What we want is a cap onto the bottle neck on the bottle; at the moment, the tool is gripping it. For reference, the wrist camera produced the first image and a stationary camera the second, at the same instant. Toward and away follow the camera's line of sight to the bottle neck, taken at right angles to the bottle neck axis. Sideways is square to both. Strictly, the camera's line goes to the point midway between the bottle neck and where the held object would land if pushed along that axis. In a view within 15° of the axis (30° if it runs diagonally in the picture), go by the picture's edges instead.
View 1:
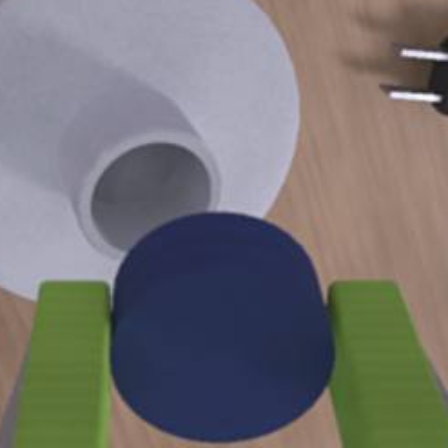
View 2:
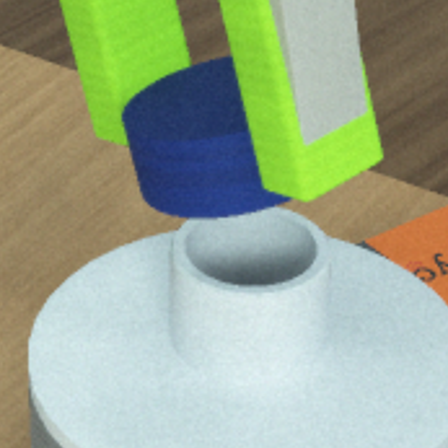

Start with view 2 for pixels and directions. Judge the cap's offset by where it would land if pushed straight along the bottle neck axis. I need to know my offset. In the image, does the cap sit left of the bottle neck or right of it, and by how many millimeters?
Left of it, 1.5 mm
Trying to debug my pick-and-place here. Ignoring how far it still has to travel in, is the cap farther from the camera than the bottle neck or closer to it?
Closer
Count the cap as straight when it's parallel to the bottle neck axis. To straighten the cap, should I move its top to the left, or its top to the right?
Top to the right
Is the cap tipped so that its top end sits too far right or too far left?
left
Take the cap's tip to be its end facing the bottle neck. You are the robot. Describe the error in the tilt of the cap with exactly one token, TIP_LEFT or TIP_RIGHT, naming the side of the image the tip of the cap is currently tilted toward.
TIP_RIGHT
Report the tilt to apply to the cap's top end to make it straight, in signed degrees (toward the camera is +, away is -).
+9°
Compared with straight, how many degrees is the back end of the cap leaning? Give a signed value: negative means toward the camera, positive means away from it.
+9°
